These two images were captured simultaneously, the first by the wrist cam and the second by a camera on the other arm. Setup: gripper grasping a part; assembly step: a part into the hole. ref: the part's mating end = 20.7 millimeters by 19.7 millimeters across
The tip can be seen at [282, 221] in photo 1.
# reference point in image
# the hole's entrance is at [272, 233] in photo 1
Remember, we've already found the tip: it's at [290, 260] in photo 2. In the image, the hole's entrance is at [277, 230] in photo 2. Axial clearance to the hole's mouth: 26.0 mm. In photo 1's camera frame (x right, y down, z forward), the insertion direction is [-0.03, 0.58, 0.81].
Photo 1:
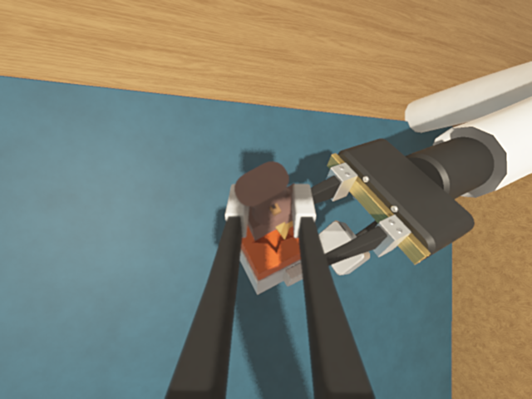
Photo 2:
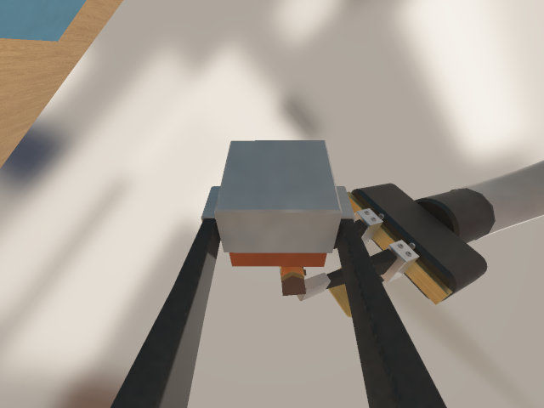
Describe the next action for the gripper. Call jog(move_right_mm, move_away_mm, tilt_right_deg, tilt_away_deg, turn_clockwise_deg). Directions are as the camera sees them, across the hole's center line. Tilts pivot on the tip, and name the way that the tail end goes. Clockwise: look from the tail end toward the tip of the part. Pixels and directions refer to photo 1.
jog(-4.5, 5.5, 13, 15, -4)
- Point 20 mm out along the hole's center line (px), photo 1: [274, 217]
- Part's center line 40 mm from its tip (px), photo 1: [266, 192]
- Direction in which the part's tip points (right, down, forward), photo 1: [0.22, 0.38, 0.90]
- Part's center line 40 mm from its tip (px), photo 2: [292, 274]
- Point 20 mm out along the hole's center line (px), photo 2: [277, 253]
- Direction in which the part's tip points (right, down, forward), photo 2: [-0.09, -0.44, -0.90]
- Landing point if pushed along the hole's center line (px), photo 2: [292, 230]
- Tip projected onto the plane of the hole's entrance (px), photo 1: [278, 241]
